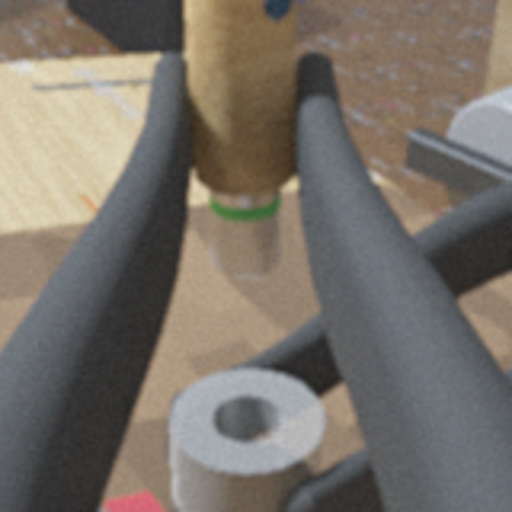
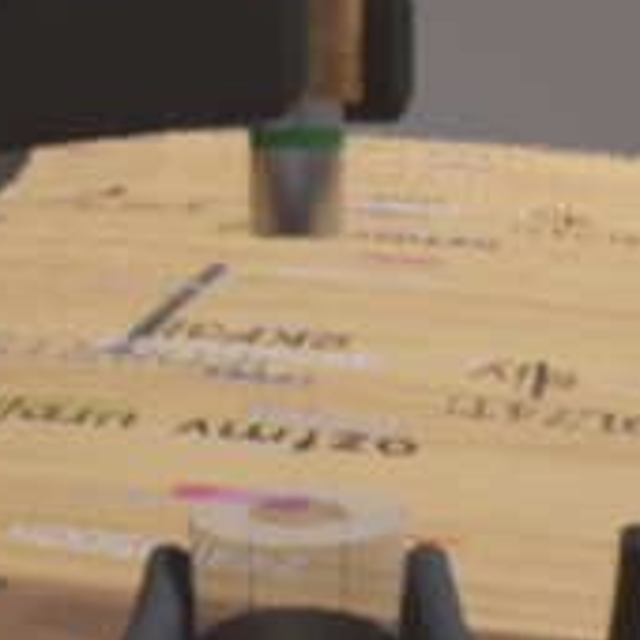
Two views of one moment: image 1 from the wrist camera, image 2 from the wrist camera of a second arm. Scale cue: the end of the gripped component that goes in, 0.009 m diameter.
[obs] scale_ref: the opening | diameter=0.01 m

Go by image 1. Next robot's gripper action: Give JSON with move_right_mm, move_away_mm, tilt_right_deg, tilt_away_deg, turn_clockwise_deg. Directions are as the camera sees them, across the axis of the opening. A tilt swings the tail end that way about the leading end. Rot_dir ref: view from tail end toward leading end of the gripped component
{"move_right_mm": 0.3, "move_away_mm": -0.1, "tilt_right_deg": 0, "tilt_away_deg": 0, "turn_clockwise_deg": 0}
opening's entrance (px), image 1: (247, 418)
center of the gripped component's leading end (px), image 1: (245, 259)
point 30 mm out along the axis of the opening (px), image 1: (248, 242)
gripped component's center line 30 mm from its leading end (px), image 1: (241, 40)
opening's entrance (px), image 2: (297, 511)
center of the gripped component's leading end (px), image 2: (297, 235)
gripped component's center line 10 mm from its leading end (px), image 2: (295, 131)
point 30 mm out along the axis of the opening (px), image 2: (293, 209)
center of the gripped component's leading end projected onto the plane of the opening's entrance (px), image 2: (300, 511)
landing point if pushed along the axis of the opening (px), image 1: (245, 418)
